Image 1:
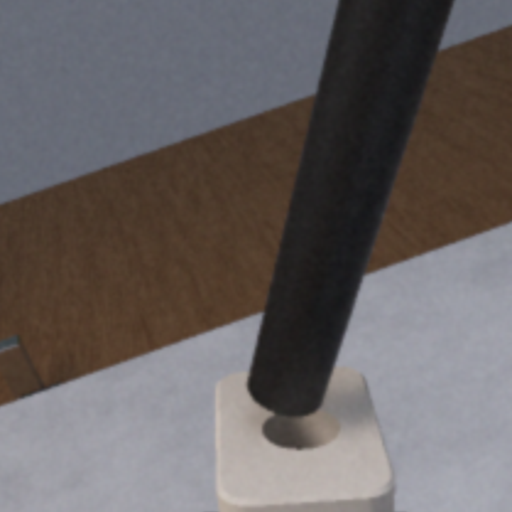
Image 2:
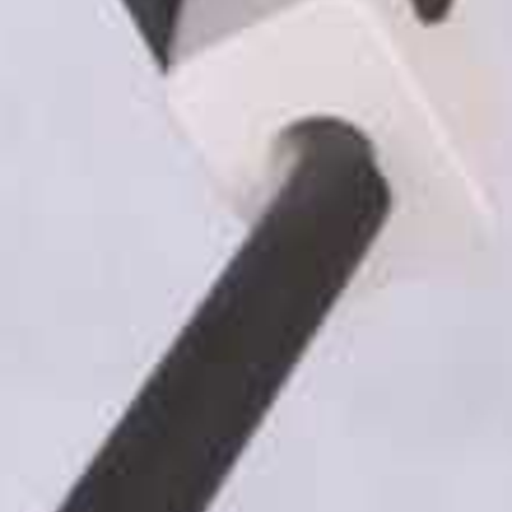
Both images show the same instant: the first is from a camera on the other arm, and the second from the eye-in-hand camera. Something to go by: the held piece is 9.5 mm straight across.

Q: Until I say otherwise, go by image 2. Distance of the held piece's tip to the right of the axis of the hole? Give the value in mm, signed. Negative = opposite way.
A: 2
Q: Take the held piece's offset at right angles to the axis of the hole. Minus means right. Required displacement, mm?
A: 2 mm
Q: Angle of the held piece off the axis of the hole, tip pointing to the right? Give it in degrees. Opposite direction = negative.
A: 17
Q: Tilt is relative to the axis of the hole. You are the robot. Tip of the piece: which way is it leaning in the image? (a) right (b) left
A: a
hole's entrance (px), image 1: (301, 428)
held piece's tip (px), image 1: (285, 390)
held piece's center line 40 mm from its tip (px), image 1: (387, 30)
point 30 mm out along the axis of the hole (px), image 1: (294, 171)
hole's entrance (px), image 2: (320, 160)
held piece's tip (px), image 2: (340, 194)
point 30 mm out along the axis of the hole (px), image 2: (290, 392)
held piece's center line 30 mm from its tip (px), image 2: (197, 411)
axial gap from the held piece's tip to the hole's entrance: 5 mm
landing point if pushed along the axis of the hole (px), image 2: (344, 162)
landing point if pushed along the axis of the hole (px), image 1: (286, 424)
